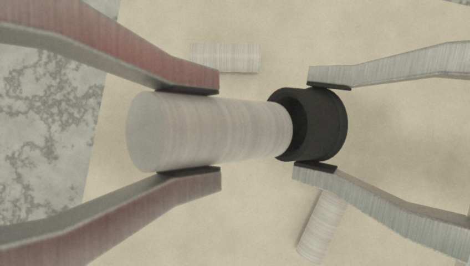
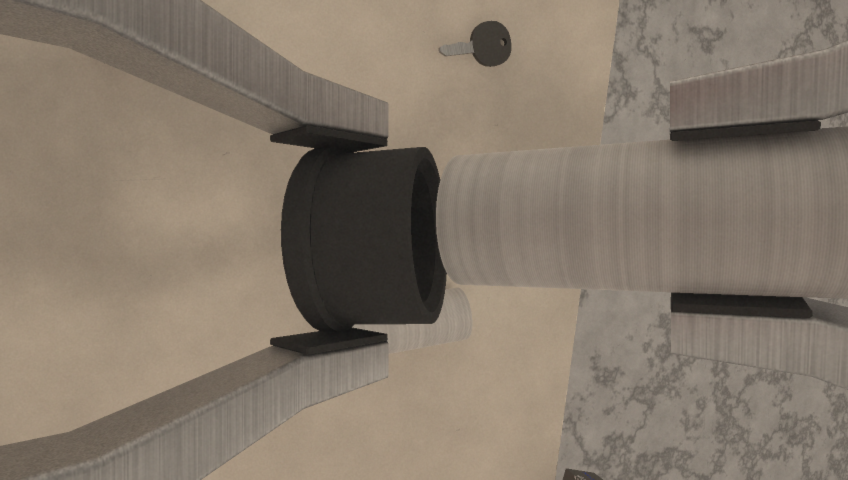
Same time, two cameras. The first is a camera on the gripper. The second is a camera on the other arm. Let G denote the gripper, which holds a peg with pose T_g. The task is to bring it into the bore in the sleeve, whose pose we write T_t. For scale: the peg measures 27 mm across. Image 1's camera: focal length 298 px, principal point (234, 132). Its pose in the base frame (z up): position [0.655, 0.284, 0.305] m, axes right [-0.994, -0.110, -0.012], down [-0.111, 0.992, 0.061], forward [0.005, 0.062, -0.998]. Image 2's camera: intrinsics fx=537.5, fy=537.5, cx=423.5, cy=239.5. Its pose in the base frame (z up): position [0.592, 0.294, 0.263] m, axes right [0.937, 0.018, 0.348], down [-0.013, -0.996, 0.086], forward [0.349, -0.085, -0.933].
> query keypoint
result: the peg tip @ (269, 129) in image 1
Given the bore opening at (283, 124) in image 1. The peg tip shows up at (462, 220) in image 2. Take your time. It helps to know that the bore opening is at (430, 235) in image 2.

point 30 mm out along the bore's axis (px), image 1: (231, 124)
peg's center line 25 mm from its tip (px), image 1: (232, 130)
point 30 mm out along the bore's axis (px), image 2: (581, 228)
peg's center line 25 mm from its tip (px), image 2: (585, 217)
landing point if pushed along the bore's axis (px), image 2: (432, 221)
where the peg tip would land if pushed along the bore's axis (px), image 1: (279, 129)
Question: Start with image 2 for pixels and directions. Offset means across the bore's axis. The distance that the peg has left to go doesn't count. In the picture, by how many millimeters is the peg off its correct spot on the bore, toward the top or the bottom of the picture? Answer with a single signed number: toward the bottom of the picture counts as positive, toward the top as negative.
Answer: -2.9 mm
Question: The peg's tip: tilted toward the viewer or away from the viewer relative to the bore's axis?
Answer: away
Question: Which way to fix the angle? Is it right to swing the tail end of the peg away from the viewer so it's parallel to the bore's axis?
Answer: yes
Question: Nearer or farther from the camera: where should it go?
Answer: nearer
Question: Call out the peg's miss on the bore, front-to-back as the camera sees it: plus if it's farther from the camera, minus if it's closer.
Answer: +3.0 mm
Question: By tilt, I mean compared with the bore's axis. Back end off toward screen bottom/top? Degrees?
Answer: Toward screen bottom, 2°
